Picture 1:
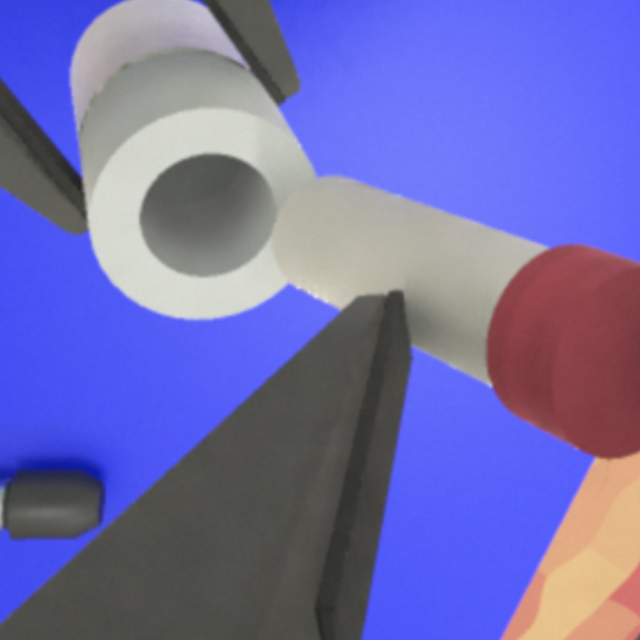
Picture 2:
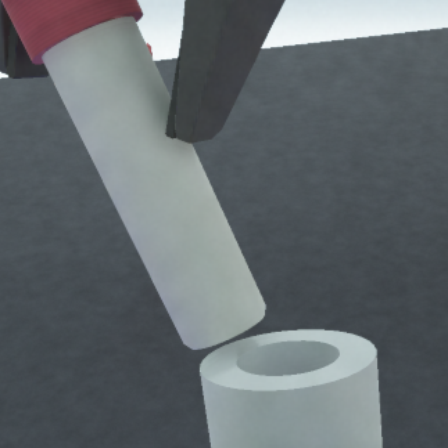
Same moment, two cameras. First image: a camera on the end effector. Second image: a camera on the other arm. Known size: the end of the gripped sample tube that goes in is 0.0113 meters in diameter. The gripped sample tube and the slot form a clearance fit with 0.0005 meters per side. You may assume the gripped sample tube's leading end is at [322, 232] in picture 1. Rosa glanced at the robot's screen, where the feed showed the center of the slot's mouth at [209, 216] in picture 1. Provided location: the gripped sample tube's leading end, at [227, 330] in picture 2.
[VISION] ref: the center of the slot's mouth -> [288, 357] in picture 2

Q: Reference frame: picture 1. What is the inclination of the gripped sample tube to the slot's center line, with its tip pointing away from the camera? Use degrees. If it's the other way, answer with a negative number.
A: 1
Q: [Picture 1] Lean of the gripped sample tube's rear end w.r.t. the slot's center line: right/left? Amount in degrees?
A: 18° right
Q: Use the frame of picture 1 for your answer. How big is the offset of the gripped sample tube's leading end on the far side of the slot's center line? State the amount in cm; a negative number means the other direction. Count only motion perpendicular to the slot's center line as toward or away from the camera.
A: 0.54
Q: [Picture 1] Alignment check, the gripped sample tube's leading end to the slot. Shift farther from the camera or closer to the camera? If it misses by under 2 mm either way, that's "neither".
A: Closer
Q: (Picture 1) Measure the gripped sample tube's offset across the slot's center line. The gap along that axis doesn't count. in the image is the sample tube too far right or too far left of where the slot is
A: too far right
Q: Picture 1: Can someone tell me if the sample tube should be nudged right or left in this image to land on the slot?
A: It should be nudged left.
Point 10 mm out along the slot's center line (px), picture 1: [223, 257]
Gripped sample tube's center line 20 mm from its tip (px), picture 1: [437, 281]
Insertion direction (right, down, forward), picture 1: [-0.36, -0.30, 0.88]
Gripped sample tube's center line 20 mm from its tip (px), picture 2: [155, 180]
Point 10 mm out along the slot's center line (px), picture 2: [279, 274]
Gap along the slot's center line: 0.17 cm
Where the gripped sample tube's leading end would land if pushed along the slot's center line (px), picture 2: [229, 343]
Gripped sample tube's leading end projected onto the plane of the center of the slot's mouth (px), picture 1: [319, 225]
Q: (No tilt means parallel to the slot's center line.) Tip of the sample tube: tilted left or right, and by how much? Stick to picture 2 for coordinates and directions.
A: Right by 18°
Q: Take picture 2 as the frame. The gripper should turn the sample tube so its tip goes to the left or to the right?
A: So the tip goes to the left.
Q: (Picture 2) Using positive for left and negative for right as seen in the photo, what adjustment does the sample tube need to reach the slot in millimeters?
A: -6.9 mm
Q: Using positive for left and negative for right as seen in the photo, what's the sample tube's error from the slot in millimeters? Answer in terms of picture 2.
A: +6.9 mm
